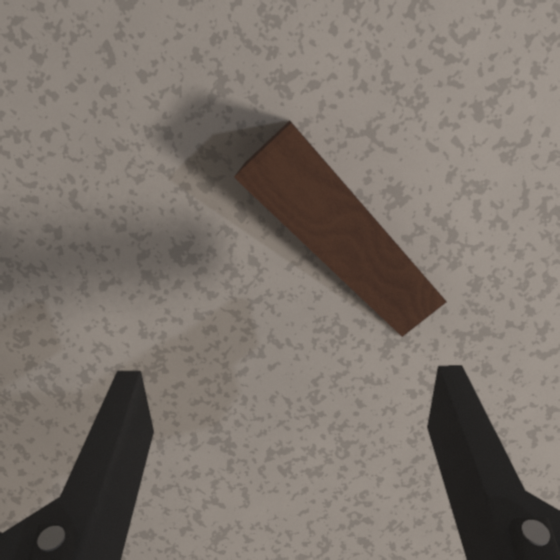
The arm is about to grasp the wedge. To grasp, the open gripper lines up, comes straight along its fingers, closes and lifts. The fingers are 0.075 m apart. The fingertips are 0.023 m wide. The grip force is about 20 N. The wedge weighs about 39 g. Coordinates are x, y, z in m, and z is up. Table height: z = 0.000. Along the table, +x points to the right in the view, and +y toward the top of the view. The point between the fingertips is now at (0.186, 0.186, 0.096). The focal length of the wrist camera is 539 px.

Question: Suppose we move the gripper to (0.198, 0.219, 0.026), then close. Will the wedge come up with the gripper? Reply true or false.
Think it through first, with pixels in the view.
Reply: Open fingertips: (220, 227) and (423, 223)
Their height above the table: 0.026 m
Way in: clear.
The fingers overlap it by 0.013 m from their tips.
They meet a corner or a slope.
That's too steep for friction to hold.
Answer: false
